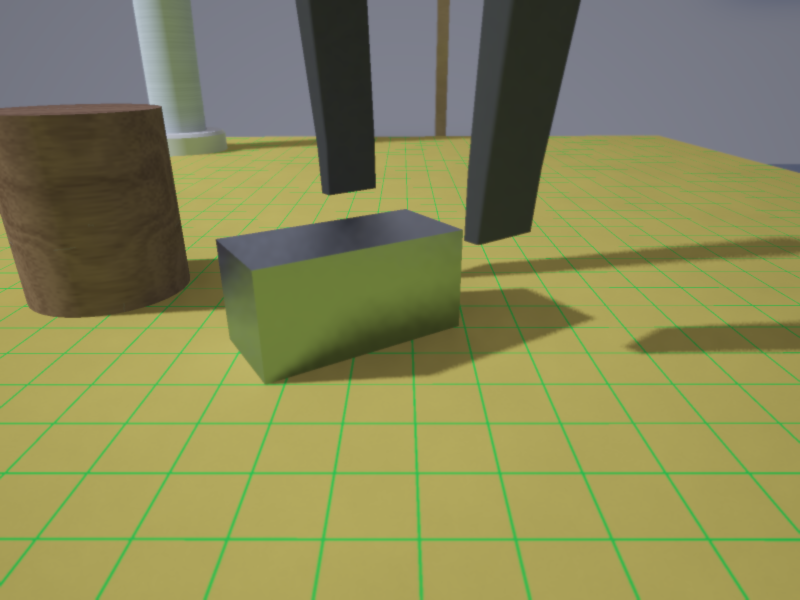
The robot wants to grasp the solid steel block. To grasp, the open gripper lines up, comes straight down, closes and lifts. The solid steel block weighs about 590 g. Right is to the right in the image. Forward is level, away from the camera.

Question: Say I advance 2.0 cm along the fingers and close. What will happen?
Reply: It's held firmly, and lifts cleanly.
